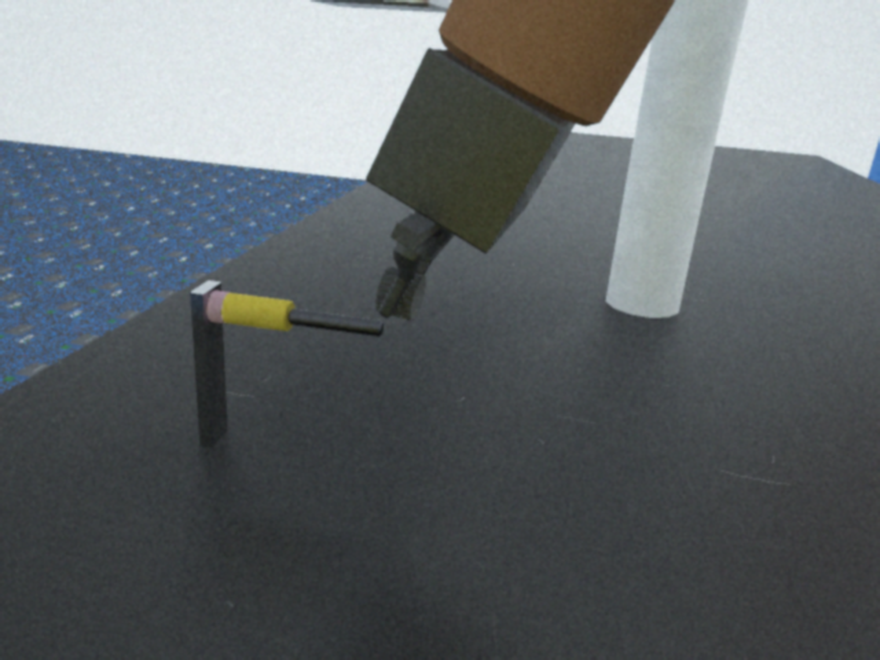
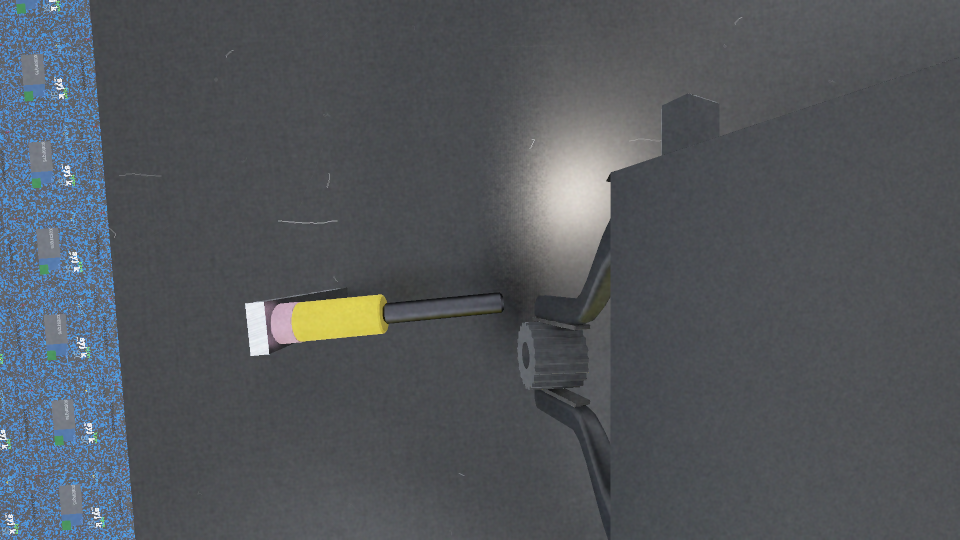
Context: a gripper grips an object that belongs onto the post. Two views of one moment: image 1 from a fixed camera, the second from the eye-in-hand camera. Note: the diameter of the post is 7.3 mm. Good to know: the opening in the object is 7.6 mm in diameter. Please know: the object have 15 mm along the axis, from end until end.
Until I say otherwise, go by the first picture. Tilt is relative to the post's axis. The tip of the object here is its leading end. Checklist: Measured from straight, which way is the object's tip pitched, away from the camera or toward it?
The tip is pitched 2.5° away from the camera.
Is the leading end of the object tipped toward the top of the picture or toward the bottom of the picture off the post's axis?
up
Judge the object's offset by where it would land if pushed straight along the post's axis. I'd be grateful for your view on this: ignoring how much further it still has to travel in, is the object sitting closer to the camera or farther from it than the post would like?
closer
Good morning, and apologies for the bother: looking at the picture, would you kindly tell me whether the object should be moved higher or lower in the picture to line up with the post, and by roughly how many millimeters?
Lower, by 16.7 mm
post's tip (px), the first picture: (382, 328)
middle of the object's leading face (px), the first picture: (384, 288)
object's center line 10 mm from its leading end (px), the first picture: (407, 295)
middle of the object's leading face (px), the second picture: (525, 355)
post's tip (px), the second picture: (503, 302)
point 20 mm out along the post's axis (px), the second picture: (559, 296)
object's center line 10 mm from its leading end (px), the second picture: (559, 354)
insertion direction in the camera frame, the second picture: [-1.00, 0.10, -0.01]
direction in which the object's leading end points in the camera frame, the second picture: [-0.99, 0.00, -0.14]
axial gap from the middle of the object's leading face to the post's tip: 3.2 mm
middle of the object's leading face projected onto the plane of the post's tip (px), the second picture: (514, 356)
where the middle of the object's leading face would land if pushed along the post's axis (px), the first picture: (376, 287)
